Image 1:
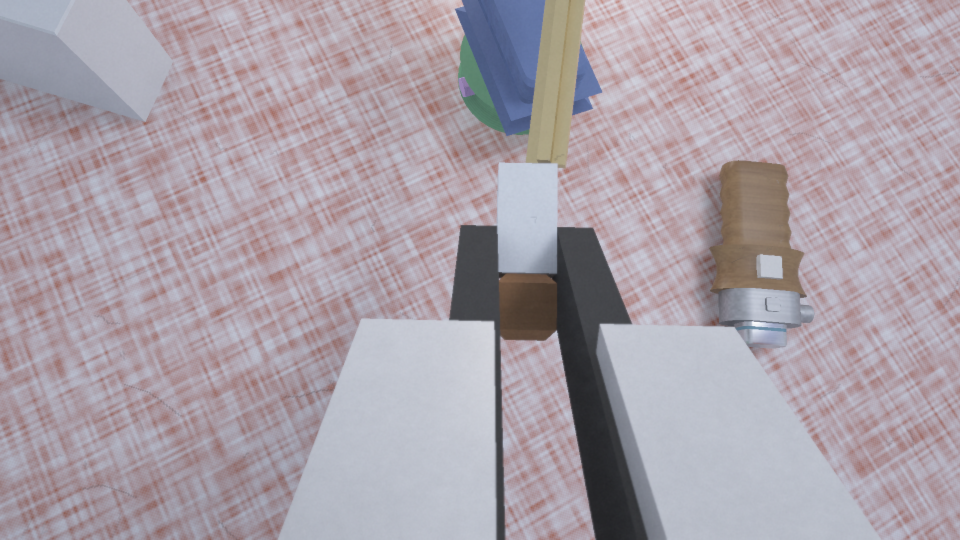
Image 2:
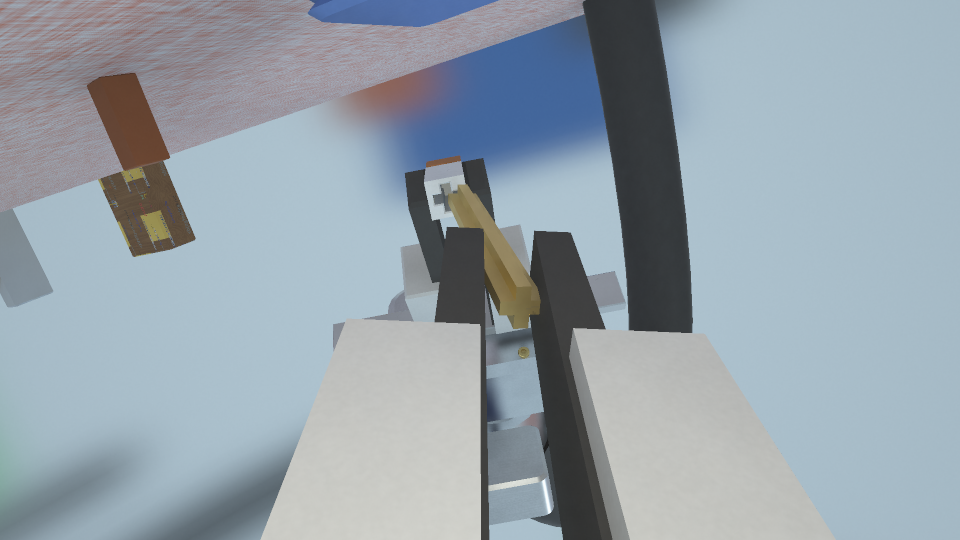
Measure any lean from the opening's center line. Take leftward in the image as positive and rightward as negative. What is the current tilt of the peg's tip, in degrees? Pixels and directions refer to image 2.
6°
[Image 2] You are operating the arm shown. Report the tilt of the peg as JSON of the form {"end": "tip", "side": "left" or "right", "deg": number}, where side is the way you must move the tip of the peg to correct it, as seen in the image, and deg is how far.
{"end": "tip", "side": "right", "deg": 6}
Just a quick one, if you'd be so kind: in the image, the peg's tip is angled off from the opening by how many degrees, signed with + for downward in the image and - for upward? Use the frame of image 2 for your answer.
-2°
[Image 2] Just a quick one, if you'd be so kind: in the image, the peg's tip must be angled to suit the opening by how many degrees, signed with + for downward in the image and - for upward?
+2°
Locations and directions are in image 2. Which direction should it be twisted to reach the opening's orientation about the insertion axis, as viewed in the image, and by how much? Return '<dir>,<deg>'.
counterclockwise,13
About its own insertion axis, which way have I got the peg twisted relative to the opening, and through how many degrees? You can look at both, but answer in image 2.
Clockwise, through 13 degrees.
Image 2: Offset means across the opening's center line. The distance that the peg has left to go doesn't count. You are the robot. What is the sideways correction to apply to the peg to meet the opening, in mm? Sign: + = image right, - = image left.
-4 mm
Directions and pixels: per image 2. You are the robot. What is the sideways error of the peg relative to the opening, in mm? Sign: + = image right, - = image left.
+4 mm
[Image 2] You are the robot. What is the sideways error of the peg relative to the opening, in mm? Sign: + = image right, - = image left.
+4 mm
